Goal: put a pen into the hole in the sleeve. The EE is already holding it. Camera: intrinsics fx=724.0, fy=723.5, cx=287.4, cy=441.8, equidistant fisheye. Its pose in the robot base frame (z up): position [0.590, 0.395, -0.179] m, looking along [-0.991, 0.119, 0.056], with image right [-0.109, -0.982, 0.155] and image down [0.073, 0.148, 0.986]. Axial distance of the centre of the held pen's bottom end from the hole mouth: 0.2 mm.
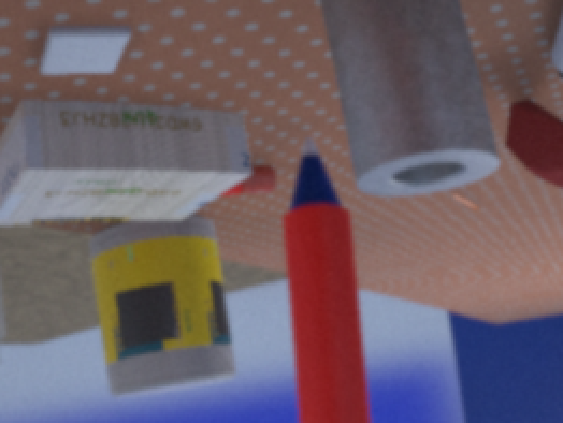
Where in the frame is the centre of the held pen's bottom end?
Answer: [308, 138]
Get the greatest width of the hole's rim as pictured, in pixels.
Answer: 72 px
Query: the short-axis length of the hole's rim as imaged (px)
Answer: 20 px
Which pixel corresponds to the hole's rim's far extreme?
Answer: [427, 184]
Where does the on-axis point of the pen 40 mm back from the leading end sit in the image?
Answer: [331, 383]
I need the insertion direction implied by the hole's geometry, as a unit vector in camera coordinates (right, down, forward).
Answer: [-0.16, -0.99, -0.06]
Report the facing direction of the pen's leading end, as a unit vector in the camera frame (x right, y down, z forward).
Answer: [-0.08, -1.00, 0.03]
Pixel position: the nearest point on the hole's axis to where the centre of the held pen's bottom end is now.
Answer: [428, 175]
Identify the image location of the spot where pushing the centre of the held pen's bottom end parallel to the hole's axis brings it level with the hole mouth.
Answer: [308, 137]
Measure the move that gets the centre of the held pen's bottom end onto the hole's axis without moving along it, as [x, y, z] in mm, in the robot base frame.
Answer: [-32.9, -22.1, 0.0]
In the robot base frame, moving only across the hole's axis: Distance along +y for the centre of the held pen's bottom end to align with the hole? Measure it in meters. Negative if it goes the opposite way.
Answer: -0.0221
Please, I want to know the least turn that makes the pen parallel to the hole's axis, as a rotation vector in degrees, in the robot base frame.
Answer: [4, -5, 0]
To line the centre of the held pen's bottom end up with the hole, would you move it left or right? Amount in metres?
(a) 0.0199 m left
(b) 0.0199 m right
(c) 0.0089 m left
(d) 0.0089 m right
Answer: b
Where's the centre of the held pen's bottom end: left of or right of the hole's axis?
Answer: left
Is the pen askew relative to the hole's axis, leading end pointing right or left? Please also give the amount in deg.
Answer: right, 3.4 degrees
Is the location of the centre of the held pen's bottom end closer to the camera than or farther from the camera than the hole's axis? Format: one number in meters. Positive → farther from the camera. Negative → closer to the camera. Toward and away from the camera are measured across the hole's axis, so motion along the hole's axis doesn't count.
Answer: -0.0343
